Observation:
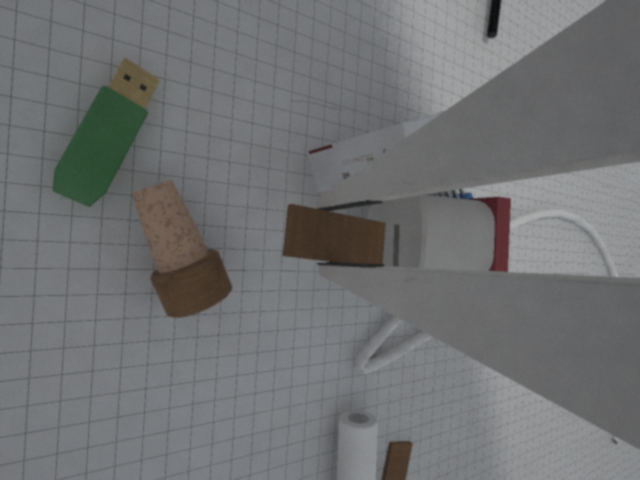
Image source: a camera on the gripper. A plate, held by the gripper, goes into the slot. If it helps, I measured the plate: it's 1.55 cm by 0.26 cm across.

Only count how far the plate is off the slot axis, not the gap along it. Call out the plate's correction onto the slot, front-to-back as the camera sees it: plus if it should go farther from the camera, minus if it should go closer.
+6.2 mm
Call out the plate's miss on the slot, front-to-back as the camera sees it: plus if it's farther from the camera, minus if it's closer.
-6.2 mm
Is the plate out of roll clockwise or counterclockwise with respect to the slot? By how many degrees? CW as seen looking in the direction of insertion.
3° counterclockwise
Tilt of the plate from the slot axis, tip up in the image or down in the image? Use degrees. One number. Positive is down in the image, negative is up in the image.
+7
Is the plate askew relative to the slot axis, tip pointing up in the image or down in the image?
Down
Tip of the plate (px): (382, 245)
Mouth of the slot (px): (396, 245)
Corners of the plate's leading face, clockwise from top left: (381, 223), (386, 222), (382, 267), (377, 267)
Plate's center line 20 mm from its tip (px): (335, 237)
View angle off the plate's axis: 48°
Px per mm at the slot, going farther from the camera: 1.9
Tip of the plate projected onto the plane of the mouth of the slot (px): (408, 245)
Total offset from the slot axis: 6.2 mm
